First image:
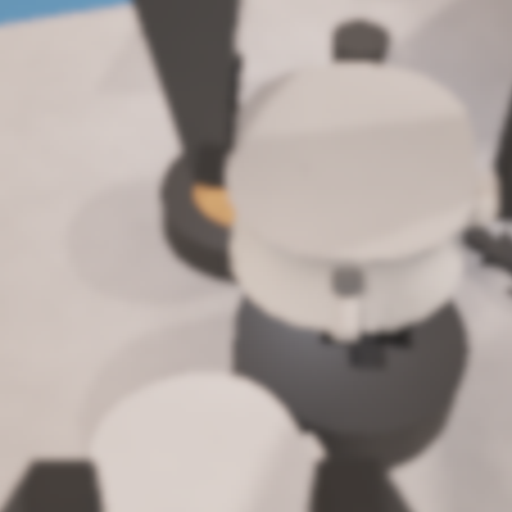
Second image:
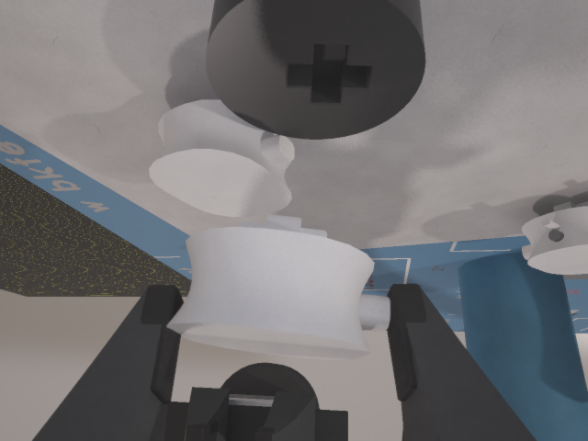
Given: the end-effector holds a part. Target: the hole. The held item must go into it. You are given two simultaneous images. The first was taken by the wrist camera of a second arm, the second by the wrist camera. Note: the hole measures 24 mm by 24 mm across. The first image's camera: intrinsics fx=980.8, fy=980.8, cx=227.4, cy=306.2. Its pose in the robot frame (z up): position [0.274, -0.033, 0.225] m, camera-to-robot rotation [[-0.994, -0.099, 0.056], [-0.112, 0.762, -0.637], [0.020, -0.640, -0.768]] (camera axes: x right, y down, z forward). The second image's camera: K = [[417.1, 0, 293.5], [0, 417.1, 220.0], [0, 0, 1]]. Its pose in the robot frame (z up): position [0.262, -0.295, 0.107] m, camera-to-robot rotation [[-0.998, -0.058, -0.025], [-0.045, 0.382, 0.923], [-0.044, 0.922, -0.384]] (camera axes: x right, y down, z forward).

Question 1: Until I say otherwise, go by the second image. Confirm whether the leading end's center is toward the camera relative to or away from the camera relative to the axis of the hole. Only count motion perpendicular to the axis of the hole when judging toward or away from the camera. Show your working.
The second image: leading end at (284, 231), hole at (328, 77)
The first image: leading end at (344, 259), hole at (366, 331)
Let g be the gap along the axis, d the offset away from the second image's camera, and s the offset to the right in the second image
s ≈ -10.8 mm
In the second image it looks 41.4 mm out along the axis: 0.75 g + 0.66 d + 0.04 s = 41.4
In the first image it looks 14.8 mm out along the axis: 0.63 g - 0.76 d + 0.15 s = 14.8
Solving: g = 43.2 mm, d = 14.2 mm
Final answer: away

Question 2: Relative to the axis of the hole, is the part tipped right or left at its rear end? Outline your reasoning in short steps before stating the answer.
Leading end at (284, 231)
30 mm back along its center line: (270, 339)
If it were straight, that would be at (278, 340)
The difference has a component of 8.0 px left
At about 3.88 px/mm, that's 8.0 / 3.88 = 2.1 mm
Its rear end leans asin(2.1 / 30) = 4° that way, so its leading end points right
Final answer: left

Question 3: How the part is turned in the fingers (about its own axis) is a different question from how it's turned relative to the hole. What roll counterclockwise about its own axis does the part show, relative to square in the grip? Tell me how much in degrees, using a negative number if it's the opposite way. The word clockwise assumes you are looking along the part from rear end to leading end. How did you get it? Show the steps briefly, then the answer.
Across its leading end, its midline runs from (245, 226) to (324, 235)
Square in the fingers, that would run from (245, 227) to (324, 235)
So it's rolled about 0°
Final answer: 0

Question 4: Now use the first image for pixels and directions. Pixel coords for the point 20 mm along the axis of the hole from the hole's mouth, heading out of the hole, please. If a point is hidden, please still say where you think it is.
(376, 282)

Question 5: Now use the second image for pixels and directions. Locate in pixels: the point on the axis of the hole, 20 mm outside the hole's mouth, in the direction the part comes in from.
(327, 135)

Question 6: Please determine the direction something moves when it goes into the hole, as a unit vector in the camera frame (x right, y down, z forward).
[0.04, -0.92, 0.38]

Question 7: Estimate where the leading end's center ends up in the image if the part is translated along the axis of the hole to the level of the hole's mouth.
(291, 107)

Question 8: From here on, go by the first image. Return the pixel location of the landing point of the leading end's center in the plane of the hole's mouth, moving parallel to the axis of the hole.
(325, 372)

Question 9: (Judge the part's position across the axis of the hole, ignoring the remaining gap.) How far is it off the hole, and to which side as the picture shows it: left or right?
8.3 mm to the left

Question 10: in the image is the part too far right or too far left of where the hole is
too far left

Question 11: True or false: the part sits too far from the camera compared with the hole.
False

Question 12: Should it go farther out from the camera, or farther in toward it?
Farther out from the camera, 16.0 mm.
